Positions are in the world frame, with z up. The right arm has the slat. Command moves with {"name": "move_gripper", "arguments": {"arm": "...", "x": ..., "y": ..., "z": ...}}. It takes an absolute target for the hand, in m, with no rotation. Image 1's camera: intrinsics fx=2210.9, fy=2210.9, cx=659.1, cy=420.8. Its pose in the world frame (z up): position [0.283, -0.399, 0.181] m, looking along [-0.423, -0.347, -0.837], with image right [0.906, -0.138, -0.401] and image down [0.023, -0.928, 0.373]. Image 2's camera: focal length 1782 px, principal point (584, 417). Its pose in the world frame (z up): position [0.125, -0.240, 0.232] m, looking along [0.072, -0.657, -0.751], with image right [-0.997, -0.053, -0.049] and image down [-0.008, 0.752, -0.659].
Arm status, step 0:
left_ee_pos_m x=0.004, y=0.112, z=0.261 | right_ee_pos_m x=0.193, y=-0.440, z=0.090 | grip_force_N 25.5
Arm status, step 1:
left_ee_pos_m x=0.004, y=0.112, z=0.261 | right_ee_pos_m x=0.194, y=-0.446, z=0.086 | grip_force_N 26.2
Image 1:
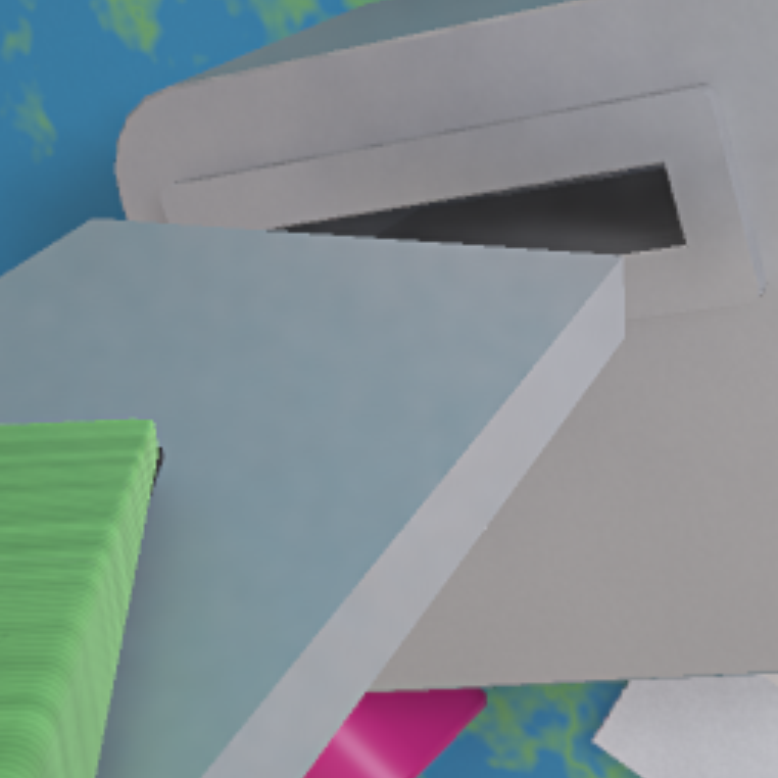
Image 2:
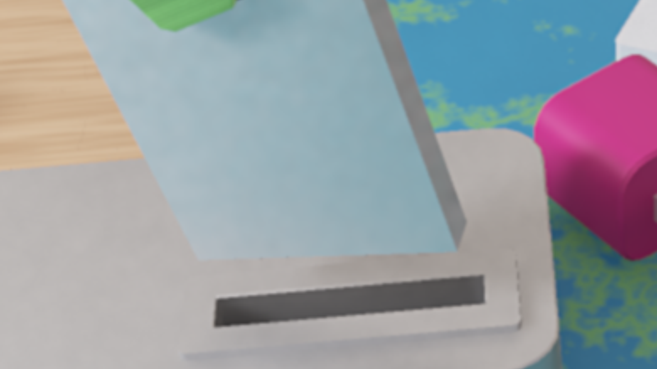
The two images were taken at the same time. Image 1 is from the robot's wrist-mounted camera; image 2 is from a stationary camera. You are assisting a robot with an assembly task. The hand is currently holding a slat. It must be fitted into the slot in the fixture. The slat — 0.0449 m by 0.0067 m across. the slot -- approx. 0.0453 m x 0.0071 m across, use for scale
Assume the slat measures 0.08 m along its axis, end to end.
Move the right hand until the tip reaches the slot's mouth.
{"name": "move_gripper", "arguments": {"arm": "right", "x": 0.193, "y": -0.448, "z": 0.071}}
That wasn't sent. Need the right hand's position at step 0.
x=0.193, y=-0.440, z=0.090
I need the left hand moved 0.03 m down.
{"name": "move_gripper", "arguments": {"arm": "left", "x": 0.004, "y": 0.112, "z": 0.231}}
